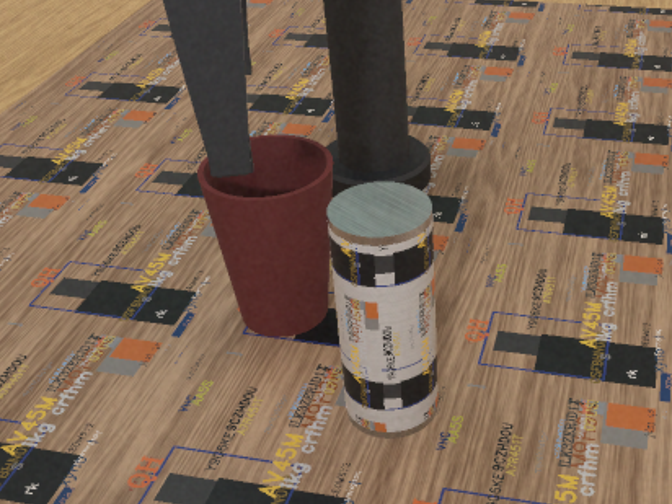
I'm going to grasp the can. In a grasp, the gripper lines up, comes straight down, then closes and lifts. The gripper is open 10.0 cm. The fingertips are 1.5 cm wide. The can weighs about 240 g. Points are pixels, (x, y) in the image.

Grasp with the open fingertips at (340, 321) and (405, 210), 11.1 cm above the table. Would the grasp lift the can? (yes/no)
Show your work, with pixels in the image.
Way in: clear.
The fingers overlap it by 2.3 cm from their tips.
Width at the pads: 5.5 cm
Once gripped, the pads press on it about 5° from head-on.
Weight: about 240 g
Center of mass: (386, 313), 0.2 cm horizontally from the middle of where it's gripped
The pads can hold that.
Answer: yes
